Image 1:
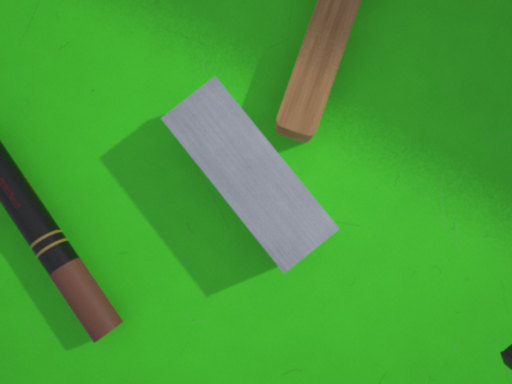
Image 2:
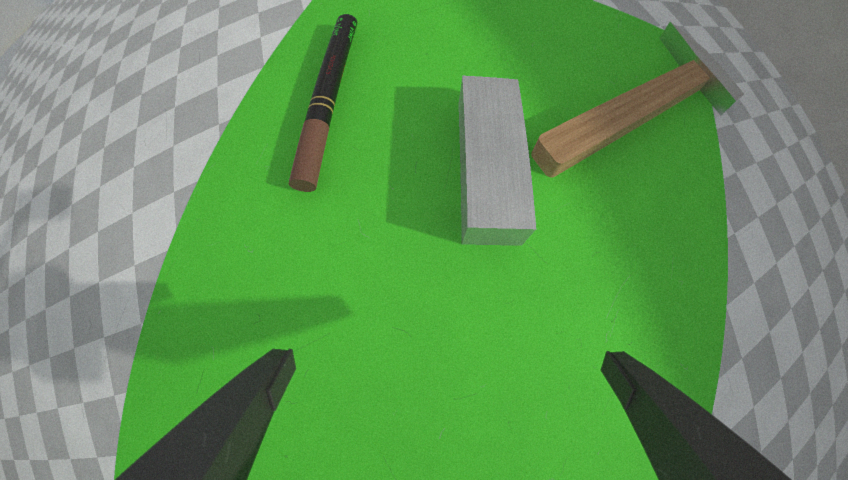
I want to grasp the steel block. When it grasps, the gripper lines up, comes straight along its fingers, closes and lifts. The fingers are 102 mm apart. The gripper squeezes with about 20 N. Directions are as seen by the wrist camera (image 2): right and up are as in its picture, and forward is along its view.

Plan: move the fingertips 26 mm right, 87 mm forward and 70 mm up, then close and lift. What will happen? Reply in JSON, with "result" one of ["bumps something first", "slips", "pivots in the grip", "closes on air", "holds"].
{"result": "holds"}

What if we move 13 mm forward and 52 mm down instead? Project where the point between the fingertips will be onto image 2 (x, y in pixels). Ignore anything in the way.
(447, 474)

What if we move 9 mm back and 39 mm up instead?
(457, 242)
